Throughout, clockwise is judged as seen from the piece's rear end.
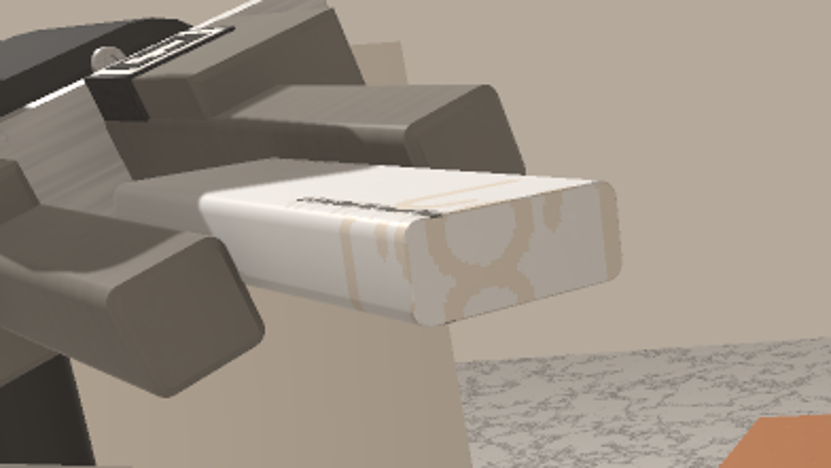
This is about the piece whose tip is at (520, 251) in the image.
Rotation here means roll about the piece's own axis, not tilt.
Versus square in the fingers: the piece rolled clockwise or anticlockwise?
Anticlockwise
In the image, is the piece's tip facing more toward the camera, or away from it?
Toward
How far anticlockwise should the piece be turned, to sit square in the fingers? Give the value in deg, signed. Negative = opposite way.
-17
